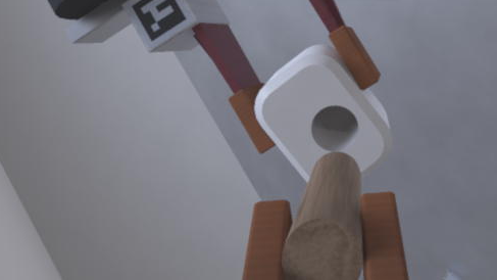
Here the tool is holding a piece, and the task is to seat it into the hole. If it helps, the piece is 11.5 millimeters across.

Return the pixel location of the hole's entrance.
(334, 128)
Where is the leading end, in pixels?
(336, 176)
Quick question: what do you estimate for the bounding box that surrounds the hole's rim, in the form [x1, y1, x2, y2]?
[311, 105, 358, 151]
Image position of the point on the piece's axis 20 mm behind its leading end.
(331, 208)
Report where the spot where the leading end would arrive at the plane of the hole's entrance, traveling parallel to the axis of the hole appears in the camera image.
(338, 149)
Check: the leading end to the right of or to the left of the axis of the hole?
right
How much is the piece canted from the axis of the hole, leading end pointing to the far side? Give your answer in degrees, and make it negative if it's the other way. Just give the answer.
9
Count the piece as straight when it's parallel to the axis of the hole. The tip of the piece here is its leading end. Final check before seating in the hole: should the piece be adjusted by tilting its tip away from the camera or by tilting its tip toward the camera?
It should be adjusted by tilting its tip 9° toward the camera.
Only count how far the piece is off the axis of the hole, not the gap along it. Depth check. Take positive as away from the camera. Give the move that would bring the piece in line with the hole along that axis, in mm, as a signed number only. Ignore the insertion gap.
-6
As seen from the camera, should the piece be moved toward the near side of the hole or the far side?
near
